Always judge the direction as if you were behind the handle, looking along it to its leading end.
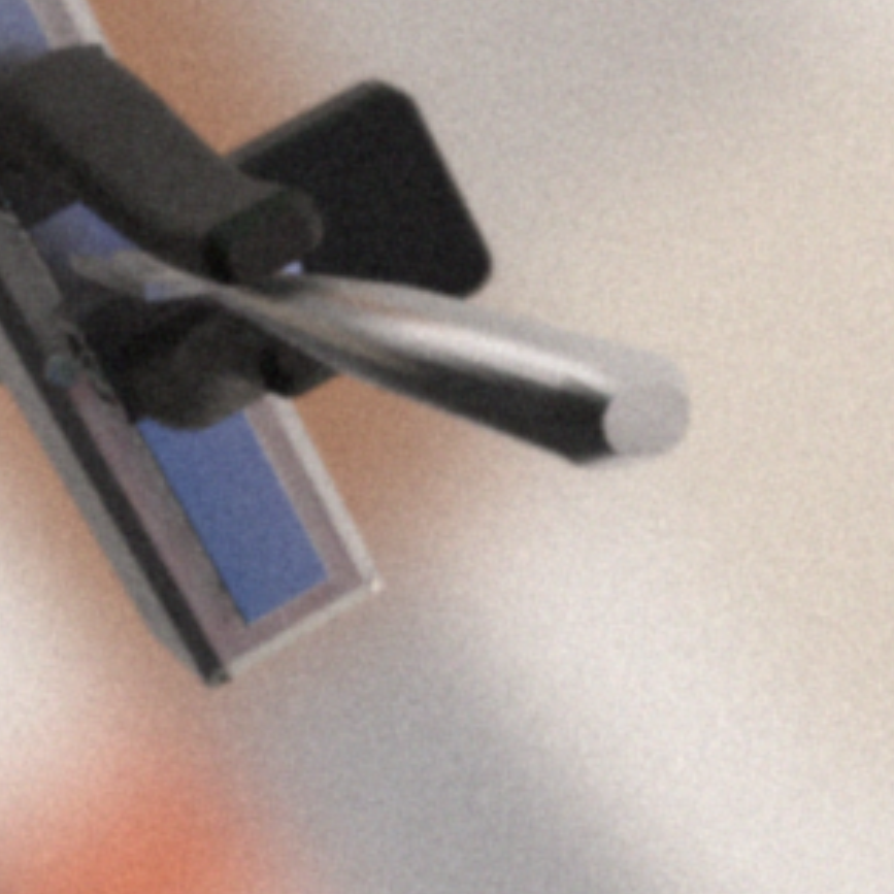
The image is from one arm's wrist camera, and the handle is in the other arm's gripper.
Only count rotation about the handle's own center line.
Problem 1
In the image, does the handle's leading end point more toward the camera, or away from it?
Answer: toward

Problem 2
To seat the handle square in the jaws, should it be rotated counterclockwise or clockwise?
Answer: clockwise
